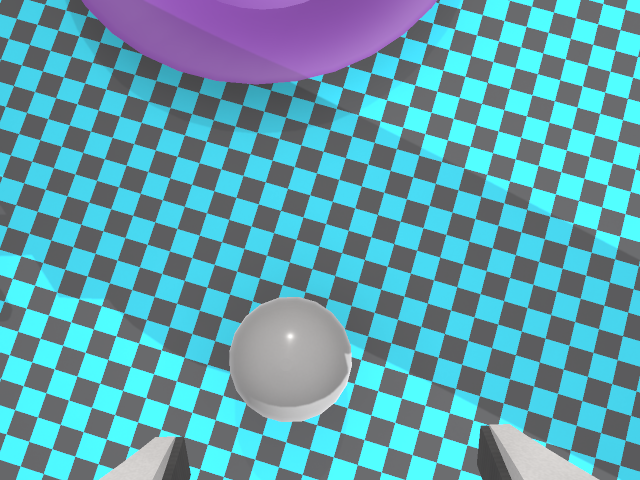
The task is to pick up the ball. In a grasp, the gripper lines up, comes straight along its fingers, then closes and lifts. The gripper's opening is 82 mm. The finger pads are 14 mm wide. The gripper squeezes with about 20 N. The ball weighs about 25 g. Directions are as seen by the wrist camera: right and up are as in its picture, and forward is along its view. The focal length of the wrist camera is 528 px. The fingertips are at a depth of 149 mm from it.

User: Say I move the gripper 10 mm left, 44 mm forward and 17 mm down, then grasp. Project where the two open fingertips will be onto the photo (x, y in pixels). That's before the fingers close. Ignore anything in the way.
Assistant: [190, 452] and [413, 444]

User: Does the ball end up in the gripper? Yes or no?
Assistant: No
